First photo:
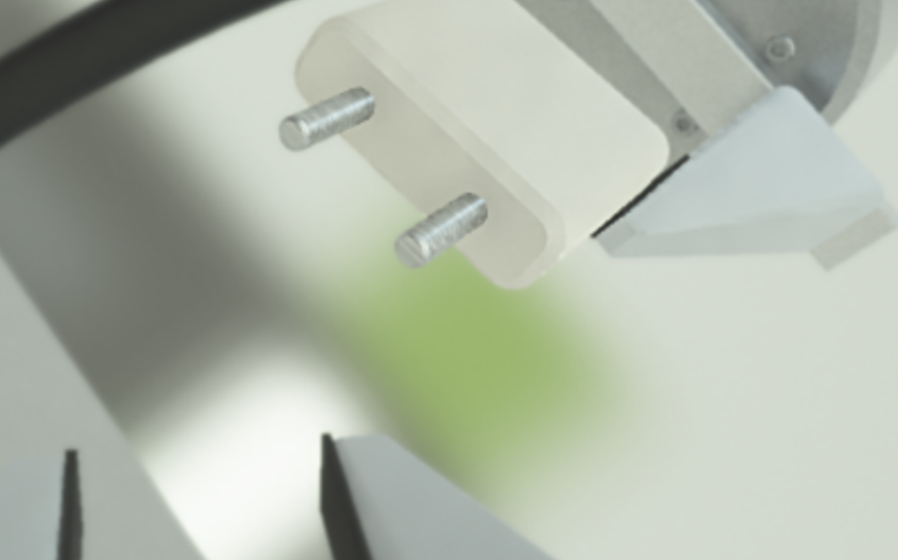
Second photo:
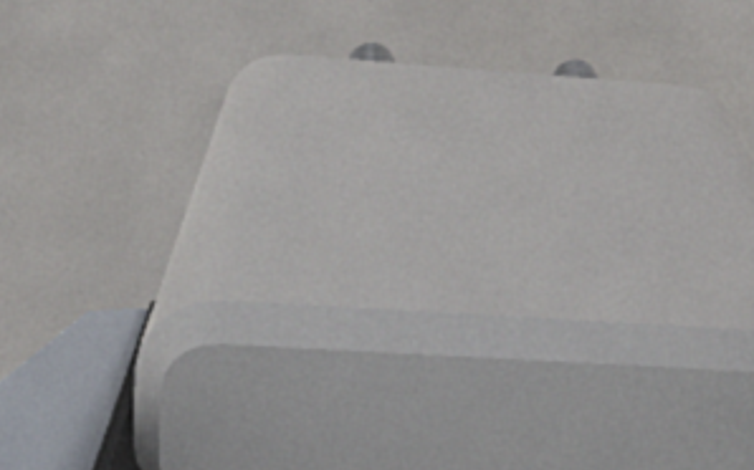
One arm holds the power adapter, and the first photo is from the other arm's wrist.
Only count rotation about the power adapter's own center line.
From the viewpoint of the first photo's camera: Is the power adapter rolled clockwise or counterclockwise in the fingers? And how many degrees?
Counterclockwise, 8.1°
